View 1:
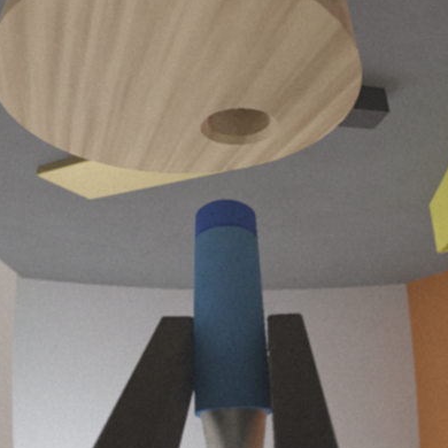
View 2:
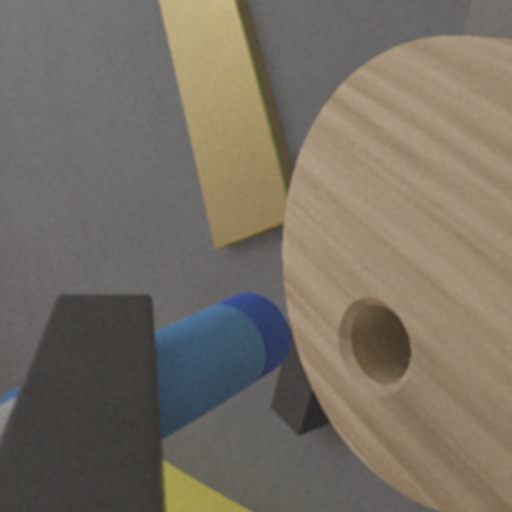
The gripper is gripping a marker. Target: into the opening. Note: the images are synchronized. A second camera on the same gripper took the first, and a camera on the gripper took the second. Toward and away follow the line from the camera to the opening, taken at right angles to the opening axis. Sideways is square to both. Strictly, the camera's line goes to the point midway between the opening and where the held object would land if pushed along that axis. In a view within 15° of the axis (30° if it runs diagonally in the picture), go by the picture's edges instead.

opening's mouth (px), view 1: [239, 127]
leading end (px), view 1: [225, 215]
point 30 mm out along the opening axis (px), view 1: [243, 235]
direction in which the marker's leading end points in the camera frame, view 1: [-0.07, -0.69, 0.72]
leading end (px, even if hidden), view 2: [256, 331]
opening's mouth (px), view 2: [373, 347]
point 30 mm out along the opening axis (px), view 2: [255, 386]
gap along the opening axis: 2.11 cm
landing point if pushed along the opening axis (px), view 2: [335, 309]
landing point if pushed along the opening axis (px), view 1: [224, 147]
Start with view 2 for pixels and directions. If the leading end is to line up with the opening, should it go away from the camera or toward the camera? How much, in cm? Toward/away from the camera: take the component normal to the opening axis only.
toward, 0.82 cm
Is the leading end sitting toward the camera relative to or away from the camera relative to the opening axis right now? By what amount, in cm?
away, 0.82 cm
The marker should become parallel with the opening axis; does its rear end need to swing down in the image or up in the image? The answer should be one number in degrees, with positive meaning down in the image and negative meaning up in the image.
-11
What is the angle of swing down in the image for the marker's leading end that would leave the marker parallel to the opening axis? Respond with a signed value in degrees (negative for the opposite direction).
11
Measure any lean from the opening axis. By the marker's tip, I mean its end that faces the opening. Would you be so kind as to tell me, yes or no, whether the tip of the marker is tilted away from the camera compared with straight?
Yes
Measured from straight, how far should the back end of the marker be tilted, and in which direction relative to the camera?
17°, away from the camera
